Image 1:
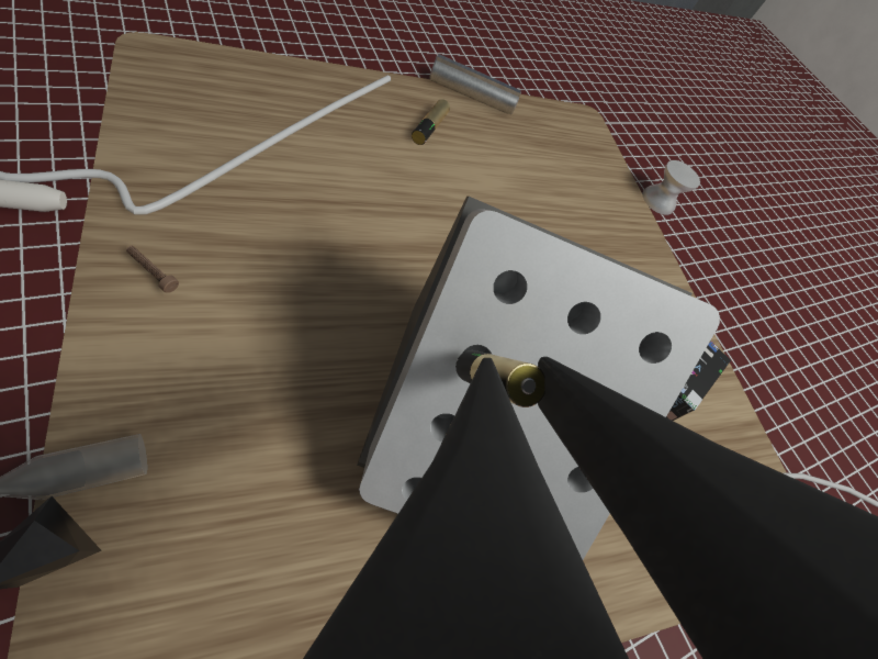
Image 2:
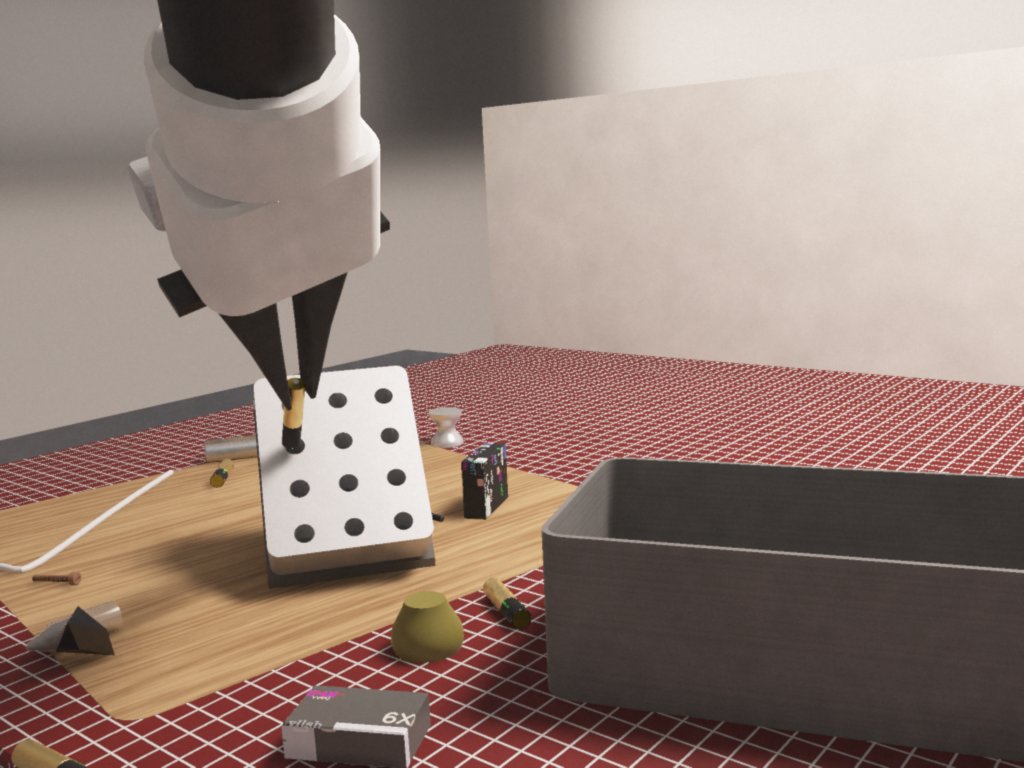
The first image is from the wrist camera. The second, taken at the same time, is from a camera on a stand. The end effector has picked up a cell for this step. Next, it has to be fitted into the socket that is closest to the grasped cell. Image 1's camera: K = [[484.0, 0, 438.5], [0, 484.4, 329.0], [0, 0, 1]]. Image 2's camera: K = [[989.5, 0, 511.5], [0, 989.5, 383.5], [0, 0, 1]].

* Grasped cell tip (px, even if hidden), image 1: (471, 366)
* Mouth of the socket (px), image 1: (476, 360)
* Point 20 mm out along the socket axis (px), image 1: (482, 382)
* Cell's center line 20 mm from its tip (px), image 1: (492, 373)
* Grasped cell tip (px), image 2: (290, 442)
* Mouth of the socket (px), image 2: (295, 445)
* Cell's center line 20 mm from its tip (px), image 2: (293, 416)
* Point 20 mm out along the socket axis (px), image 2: (293, 428)
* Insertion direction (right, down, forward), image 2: [-0.15, 0.52, 0.84]
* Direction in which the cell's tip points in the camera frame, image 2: [-0.20, 0.75, 0.63]
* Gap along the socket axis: 0.0058 m
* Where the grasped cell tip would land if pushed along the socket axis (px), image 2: (291, 447)
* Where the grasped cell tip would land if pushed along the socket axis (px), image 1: (469, 360)

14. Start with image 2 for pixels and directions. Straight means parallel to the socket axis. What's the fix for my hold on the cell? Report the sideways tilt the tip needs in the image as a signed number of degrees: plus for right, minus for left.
6°

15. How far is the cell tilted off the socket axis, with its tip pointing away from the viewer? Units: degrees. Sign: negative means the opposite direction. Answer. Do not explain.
-17

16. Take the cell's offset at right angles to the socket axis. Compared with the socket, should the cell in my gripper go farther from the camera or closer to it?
It should go farther from the camera.

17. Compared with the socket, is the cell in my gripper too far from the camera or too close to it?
It's too close to the camera.

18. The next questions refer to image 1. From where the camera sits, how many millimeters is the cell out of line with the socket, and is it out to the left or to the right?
2.3 mm, to the left

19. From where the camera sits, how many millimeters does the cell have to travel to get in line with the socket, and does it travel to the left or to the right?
2.3 mm, to the right
